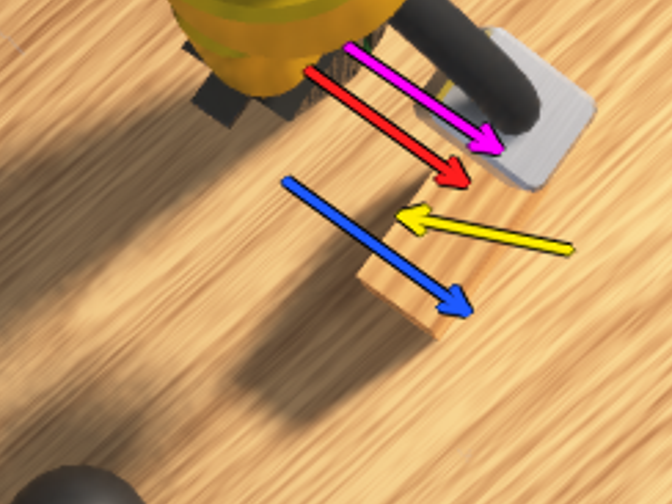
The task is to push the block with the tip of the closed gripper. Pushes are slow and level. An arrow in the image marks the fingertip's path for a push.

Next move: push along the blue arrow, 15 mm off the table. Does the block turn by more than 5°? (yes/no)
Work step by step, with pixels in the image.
The push goes from (287, 181) to (466, 311).
In the image, it goes mostly right.
The center of mass is at (455, 232).
The push's line passes below the center of mass.
Pushing right, below the center of mass, turns it counterclockwise.
Answer: yes
